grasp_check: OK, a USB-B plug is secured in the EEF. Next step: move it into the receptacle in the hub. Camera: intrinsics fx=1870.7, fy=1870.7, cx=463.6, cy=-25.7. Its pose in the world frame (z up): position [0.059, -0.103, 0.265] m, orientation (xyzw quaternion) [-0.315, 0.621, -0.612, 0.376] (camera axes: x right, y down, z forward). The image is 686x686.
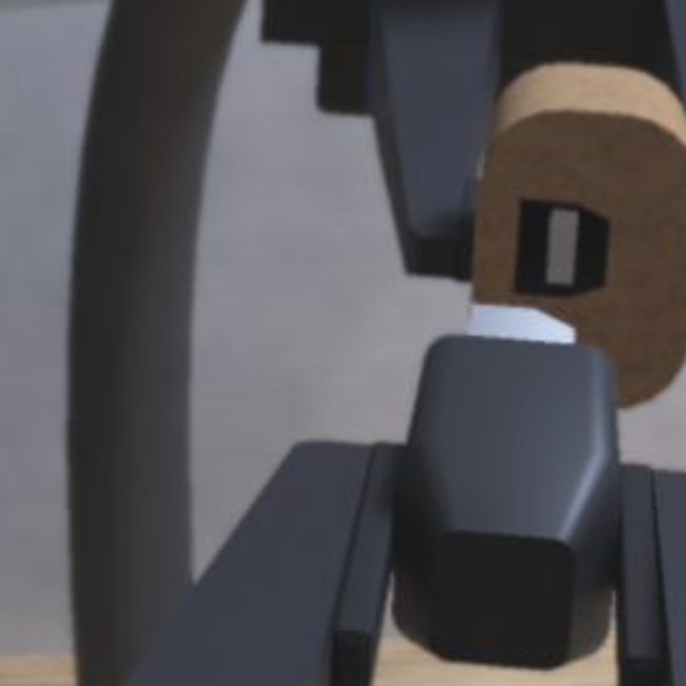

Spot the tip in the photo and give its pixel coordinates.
(519, 360)
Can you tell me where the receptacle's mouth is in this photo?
(562, 250)
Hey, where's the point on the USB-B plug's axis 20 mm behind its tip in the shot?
(510, 479)
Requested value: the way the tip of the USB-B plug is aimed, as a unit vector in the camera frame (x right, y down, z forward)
[0.06, -0.16, 0.99]
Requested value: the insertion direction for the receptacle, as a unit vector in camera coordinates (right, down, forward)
[0.06, -0.16, 0.99]
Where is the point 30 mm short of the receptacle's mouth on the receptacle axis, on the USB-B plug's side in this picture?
(560, 381)
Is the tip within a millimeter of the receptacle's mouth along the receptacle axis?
No
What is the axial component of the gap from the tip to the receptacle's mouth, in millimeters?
26.5
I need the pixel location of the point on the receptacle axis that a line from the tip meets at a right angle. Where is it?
(560, 363)
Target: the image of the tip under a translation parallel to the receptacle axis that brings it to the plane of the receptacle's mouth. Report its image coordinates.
(528, 248)
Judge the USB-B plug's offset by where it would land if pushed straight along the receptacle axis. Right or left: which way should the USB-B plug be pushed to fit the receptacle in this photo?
It should be pushed to the right.
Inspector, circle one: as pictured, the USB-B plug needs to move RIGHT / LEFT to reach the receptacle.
Right
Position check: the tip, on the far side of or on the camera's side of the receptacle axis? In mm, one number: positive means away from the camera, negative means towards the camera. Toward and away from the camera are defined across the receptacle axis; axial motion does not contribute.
0.0
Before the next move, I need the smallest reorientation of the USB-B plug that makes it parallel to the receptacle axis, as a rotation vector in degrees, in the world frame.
[0, 0, 0]
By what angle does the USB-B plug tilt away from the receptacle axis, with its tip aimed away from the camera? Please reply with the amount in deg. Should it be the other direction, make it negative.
0.0
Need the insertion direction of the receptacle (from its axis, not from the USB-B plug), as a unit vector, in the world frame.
[0.80, -0.57, 0.18]
